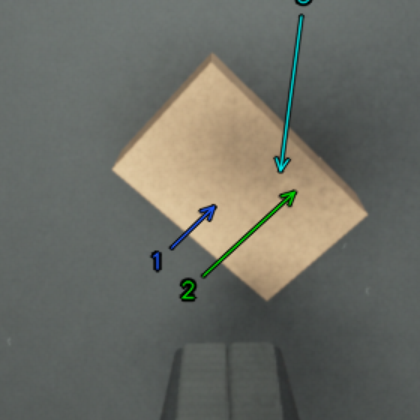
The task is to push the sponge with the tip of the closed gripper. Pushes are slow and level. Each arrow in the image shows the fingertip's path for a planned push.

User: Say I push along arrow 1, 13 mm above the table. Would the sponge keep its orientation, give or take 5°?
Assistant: Yes
